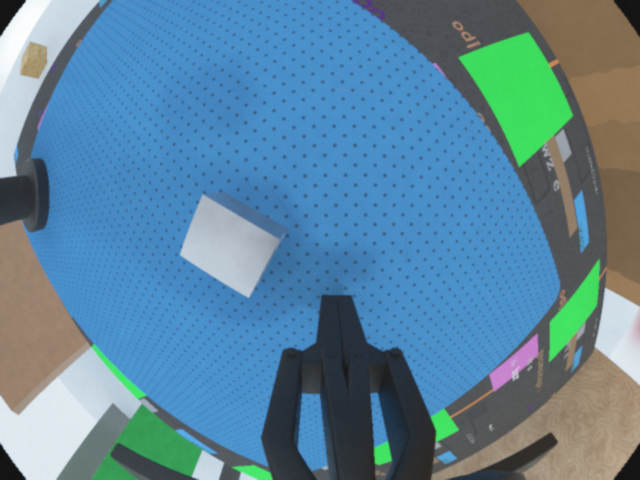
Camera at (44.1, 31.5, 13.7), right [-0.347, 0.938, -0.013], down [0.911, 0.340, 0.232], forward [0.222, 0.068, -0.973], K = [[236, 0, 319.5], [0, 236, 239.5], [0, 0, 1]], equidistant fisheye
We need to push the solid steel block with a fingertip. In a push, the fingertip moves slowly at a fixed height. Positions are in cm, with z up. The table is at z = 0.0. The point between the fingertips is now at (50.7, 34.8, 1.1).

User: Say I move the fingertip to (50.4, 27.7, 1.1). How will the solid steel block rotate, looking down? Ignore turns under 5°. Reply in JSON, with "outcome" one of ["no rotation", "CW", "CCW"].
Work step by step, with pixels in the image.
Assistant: The push goes from (335, 308) to (227, 264).
In the image, it goes mostly left.
The center of mass is at (234, 241).
The push's line passes below the center of mass.
Pushing left, below the center of mass, turns it clockwise.
Answer: {"outcome": "CW"}

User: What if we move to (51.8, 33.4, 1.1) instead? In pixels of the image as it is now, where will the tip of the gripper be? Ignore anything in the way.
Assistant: (307, 316)

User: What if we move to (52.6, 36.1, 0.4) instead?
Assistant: (342, 331)

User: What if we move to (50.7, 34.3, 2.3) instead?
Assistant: (328, 316)
